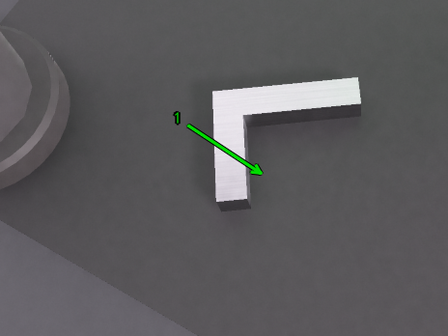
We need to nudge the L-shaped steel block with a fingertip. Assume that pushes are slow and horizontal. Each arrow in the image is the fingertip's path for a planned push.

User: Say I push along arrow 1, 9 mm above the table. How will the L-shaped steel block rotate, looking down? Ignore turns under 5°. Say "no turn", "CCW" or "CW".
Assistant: CCW
